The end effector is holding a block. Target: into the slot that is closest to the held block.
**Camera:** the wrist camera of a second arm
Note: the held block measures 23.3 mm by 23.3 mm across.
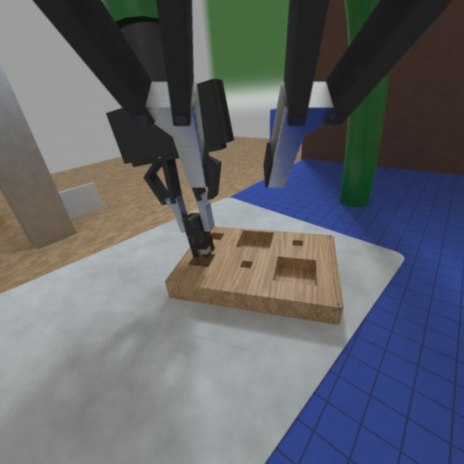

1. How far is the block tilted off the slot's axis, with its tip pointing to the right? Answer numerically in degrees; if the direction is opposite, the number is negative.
+6.4

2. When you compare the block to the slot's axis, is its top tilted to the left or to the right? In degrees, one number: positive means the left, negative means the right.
+6.4

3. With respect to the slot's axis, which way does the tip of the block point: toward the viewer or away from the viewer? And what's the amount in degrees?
toward, 8.5 degrees

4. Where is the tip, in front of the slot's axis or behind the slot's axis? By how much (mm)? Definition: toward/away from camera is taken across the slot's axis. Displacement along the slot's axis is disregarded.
Unclear from this view: somewhere between 2 mm in front and 8 mm behind. I'd look again from closer, or from another side.

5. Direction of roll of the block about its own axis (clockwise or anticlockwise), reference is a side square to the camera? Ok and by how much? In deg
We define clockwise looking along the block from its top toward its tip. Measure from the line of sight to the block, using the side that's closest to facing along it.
clockwise, 32.1 degrees

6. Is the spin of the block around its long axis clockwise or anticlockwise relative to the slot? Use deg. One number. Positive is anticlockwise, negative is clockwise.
-2.6

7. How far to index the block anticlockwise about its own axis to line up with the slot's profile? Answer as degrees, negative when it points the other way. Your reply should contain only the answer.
+2.6
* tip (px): (204, 253)
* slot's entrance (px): (202, 259)
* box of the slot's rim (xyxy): [188, 252, 215, 267]
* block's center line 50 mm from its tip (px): (194, 220)
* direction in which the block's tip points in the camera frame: [0.21, 0.90, 0.38]
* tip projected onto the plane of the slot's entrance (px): (204, 256)
